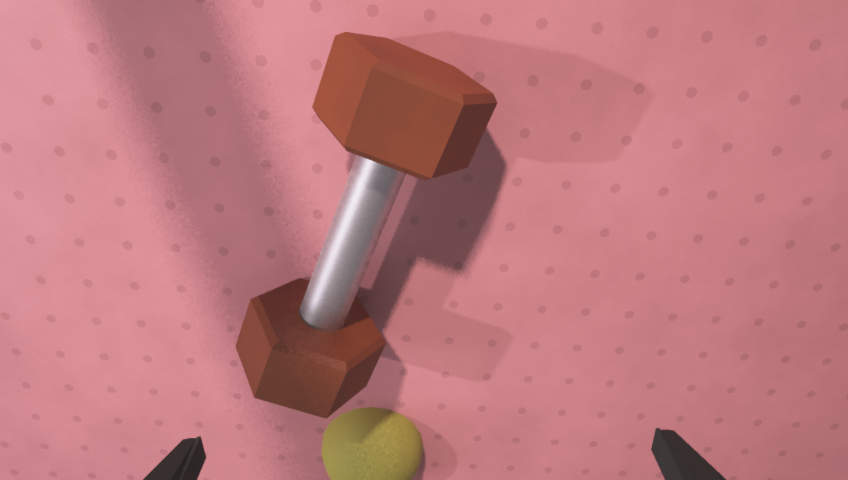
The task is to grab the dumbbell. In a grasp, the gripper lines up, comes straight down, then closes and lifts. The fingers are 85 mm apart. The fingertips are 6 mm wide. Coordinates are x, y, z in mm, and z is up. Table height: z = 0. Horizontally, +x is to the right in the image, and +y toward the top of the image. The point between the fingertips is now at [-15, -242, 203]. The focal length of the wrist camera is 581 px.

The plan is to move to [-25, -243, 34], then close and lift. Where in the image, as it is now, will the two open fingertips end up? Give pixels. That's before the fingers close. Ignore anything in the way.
[306, 158] and [495, 155]

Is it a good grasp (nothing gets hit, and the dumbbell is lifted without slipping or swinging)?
No.
